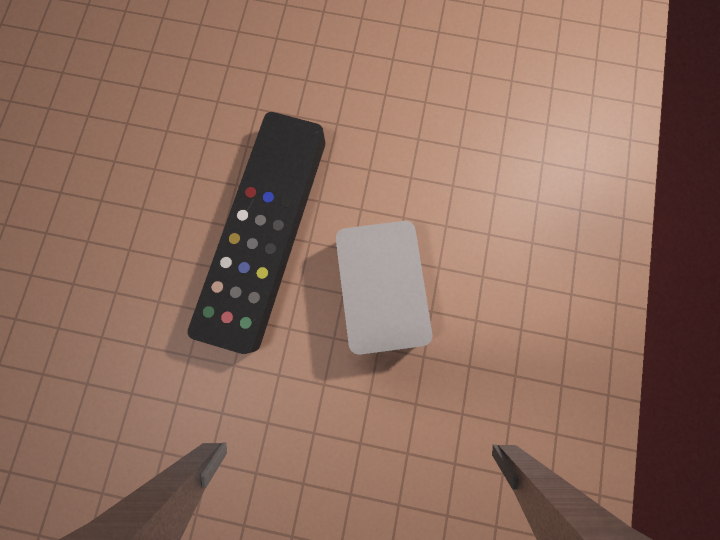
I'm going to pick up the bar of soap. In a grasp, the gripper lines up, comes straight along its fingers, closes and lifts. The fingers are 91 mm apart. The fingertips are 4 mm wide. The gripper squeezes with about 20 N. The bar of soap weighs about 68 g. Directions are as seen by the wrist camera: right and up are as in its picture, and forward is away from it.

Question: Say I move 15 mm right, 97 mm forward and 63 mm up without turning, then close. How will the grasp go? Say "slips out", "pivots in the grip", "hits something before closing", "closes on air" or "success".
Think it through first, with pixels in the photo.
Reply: Open fingertips: (310, 267) and (455, 268)
Their height above the table: 15 mm
Way in: clear.
The fingers overlap it by 9 mm from their tips.
Width at the pads: 50 mm
Once gripped, the pads press on it about 5° from head-on.
Weight: about 68 g
Center of mass: (381, 287)
The pads can hold that.
Answer: success

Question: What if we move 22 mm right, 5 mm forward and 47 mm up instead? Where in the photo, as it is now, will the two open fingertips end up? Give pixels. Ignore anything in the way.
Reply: (293, 309) and (546, 311)

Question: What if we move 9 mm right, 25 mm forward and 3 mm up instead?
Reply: (271, 408) and (489, 410)

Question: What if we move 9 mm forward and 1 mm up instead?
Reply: (236, 431) and (482, 433)

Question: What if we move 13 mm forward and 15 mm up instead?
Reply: (240, 389) and (478, 391)

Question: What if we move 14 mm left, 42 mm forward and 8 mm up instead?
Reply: (231, 384) and (426, 385)

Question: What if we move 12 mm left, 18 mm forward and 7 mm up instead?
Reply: (215, 405) and (444, 407)

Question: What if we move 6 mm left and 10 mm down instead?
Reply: (211, 477) and (475, 479)

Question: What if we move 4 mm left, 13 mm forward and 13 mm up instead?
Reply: (229, 396) and (467, 397)
